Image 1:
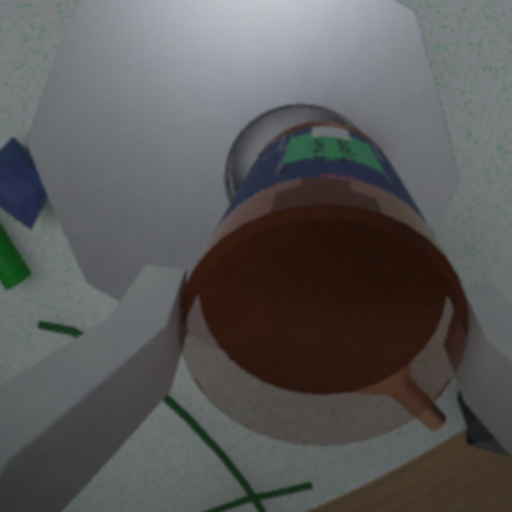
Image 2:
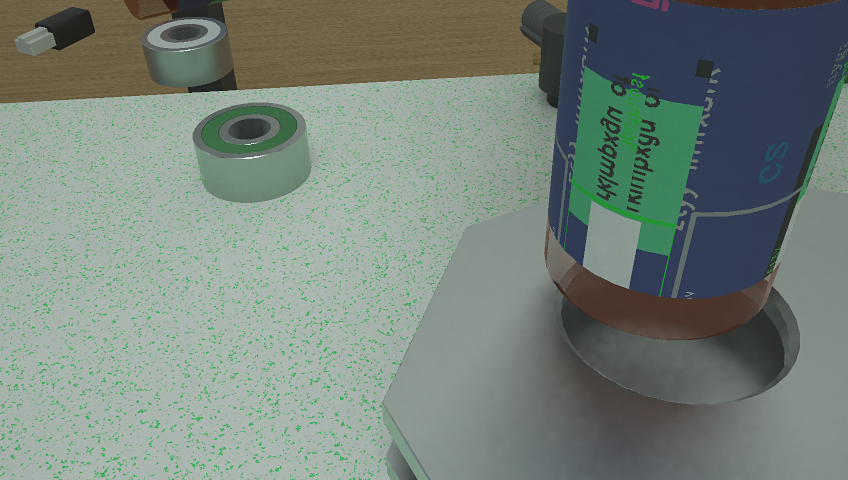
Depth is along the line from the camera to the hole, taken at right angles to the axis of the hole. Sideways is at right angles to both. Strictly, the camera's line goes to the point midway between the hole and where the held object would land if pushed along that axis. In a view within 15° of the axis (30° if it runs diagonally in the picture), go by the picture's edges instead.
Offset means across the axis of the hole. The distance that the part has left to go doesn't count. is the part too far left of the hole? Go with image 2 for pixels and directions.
yes
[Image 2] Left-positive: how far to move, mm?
-7 mm
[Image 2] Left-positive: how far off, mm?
7 mm
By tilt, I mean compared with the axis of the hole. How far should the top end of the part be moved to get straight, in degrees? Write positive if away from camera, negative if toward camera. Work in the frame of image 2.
+2.9°
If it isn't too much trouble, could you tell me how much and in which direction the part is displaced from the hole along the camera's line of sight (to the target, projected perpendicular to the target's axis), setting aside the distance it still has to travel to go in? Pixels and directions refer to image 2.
4 mm away from the camera
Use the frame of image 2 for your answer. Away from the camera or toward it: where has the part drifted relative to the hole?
Away from it
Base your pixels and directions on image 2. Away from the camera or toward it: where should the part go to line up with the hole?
Toward it
